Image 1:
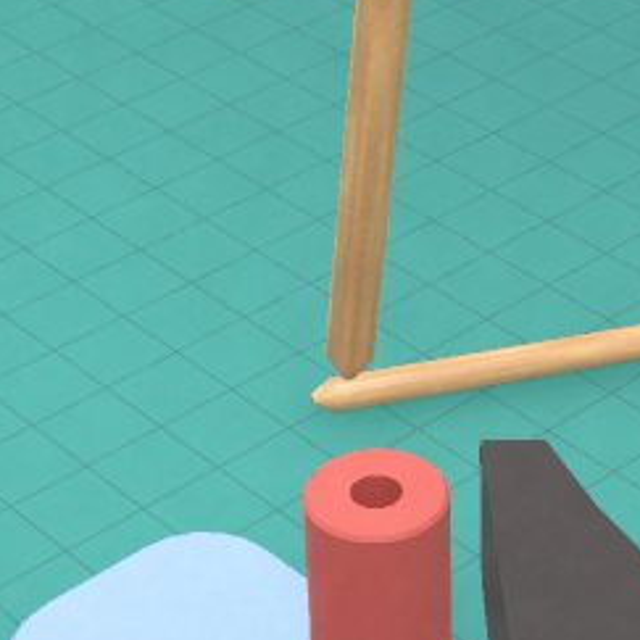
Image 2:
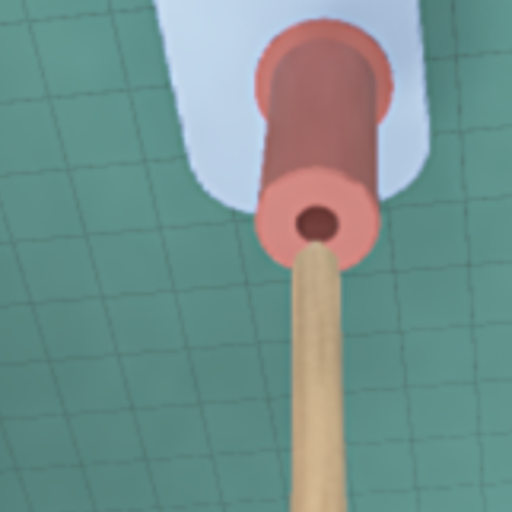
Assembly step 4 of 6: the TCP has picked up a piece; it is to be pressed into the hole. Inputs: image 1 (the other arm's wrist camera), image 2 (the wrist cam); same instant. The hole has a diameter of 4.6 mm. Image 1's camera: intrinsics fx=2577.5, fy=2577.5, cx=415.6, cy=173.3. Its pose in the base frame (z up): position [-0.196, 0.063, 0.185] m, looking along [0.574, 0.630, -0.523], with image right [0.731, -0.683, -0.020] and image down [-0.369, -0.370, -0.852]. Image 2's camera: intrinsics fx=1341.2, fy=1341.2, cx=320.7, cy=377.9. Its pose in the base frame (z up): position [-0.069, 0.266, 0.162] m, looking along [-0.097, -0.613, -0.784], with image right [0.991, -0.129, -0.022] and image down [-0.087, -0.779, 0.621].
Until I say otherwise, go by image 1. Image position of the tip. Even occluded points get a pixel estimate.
(348, 375)
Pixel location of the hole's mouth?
(376, 491)
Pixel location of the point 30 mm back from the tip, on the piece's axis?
(375, 87)
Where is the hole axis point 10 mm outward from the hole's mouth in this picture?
(372, 397)
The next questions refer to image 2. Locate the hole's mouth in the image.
(317, 224)
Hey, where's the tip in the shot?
(316, 245)
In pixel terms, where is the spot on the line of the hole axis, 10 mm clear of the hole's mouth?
(314, 280)
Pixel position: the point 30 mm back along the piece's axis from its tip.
(318, 497)
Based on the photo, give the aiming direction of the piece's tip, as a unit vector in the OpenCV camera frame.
[-0.01, -0.72, 0.69]
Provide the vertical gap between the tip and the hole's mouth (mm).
10.0 mm
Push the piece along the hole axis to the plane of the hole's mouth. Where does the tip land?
(318, 191)
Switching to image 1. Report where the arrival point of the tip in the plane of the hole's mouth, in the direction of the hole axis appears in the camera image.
(351, 469)
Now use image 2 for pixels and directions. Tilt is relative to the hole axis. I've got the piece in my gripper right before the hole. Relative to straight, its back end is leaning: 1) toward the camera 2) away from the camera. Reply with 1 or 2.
2
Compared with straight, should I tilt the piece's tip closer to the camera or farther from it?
Farther from the camera.
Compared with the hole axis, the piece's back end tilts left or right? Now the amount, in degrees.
Right, 2 degrees
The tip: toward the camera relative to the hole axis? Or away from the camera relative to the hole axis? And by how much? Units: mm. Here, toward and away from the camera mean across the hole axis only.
Toward, 3.9 mm
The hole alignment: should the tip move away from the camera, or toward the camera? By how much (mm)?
Away, 3.9 mm
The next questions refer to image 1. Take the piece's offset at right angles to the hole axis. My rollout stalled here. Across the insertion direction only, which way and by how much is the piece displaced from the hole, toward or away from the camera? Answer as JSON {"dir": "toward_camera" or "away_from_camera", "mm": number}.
{"dir": "away_from_camera", "mm": 3.3}
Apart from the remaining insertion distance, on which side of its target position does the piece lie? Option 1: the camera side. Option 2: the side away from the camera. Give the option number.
2
